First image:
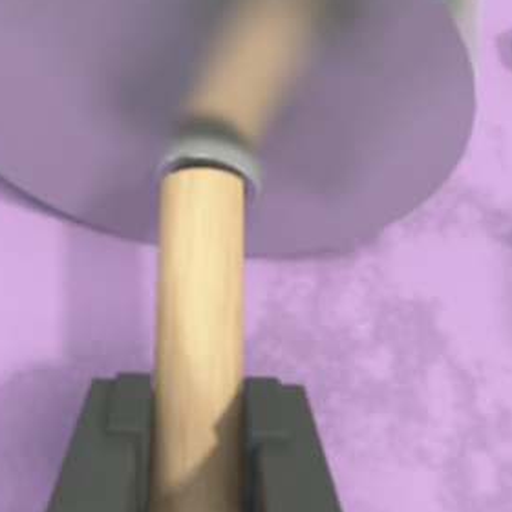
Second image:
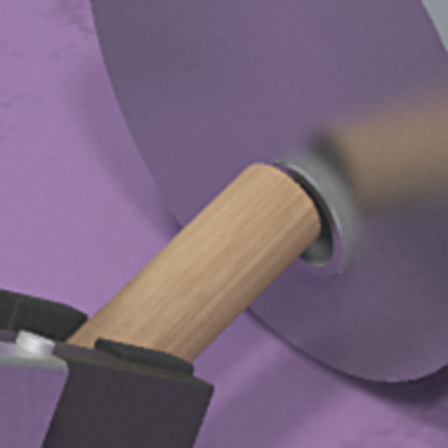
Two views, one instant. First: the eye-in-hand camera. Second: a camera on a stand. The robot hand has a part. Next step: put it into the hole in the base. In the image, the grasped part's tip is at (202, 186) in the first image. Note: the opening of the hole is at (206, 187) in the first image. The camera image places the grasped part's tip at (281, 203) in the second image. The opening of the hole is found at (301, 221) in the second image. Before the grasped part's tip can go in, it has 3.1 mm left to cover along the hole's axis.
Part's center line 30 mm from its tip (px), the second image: (154, 327)
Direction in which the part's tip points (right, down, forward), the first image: [0.04, -0.94, 0.33]
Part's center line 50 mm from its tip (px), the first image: (195, 470)
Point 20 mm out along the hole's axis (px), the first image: (185, 280)
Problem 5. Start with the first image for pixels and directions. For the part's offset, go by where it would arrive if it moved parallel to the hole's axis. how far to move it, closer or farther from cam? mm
farther, 4.7 mm
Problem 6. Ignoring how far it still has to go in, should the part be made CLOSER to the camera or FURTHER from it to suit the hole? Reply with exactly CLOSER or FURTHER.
FURTHER
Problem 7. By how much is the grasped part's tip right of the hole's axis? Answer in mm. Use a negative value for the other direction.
-0.9
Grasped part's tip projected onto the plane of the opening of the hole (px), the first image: (205, 172)
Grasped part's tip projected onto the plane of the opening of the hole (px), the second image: (296, 194)
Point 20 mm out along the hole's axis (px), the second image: (199, 277)
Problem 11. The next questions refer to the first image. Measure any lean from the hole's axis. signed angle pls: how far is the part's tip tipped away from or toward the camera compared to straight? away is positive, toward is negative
-9°
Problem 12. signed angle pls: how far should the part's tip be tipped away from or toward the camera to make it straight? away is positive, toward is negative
+9°
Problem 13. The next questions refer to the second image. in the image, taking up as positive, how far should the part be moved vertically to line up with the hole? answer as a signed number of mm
-3.9 mm
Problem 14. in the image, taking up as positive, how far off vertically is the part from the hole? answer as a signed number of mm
+3.9 mm
